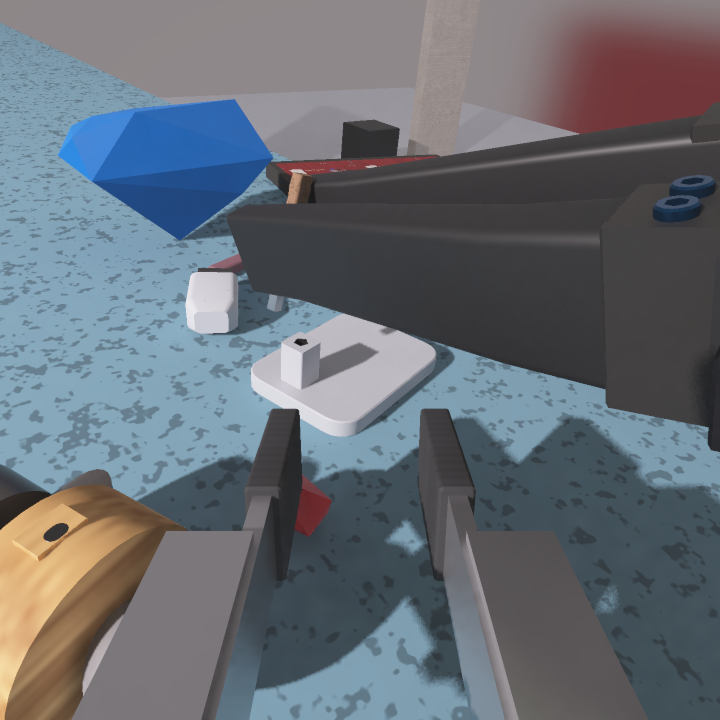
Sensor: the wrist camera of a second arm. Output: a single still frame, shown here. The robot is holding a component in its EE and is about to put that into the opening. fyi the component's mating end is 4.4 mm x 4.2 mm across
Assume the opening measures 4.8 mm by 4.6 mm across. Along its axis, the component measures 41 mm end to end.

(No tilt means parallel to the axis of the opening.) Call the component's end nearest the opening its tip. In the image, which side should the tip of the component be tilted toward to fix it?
Right
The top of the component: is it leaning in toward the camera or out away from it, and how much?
Out away from the camera, 11 degrees
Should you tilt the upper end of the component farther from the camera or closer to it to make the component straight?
closer
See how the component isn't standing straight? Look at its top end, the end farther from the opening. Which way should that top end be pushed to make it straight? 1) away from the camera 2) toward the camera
2
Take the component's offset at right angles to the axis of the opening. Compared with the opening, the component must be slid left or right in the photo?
Right
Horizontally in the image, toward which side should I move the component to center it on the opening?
The right.
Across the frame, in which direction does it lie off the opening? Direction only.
left
